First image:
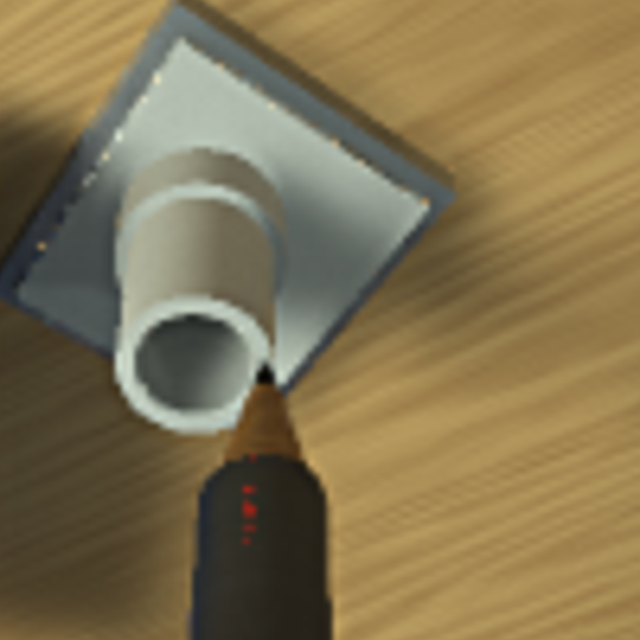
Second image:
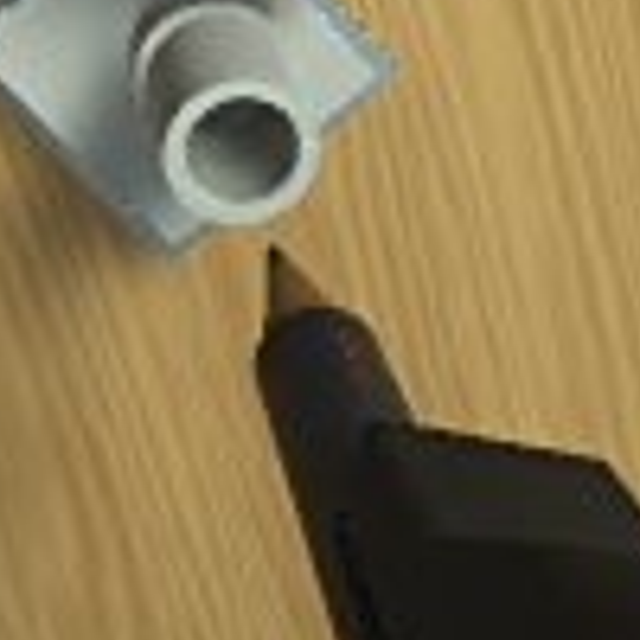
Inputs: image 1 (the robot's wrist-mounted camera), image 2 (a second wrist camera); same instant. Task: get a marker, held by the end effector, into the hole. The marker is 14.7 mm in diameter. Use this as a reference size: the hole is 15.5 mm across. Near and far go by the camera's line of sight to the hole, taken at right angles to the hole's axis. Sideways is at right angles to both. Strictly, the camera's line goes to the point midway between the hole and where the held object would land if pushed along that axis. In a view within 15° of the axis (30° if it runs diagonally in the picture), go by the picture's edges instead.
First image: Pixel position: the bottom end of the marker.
(265, 365)
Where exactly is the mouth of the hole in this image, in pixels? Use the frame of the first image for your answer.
(195, 367)
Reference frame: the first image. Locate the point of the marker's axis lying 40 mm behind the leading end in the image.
(261, 570)
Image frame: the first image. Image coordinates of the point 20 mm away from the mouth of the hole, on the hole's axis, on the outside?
(190, 457)
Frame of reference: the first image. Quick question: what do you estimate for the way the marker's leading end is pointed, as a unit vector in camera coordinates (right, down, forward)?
[0.02, -0.68, 0.73]
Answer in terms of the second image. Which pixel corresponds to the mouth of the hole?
(241, 153)
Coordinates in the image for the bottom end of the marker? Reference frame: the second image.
(272, 249)
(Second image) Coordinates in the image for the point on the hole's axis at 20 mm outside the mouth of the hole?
(265, 219)
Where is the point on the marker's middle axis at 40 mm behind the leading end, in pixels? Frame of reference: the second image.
(338, 418)
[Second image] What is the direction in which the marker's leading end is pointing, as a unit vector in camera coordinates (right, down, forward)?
[-0.05, -0.30, 0.95]
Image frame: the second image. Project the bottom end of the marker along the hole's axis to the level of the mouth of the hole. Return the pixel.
(262, 222)
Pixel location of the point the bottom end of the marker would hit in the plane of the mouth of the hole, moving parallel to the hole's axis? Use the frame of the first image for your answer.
(265, 331)
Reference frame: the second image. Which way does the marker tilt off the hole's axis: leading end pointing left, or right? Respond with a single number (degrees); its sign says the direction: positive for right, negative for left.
-1
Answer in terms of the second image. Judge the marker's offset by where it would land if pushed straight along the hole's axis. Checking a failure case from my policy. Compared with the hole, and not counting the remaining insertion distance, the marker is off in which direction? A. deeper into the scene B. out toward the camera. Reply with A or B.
A
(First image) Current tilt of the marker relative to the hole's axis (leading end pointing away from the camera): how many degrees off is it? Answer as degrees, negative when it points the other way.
0
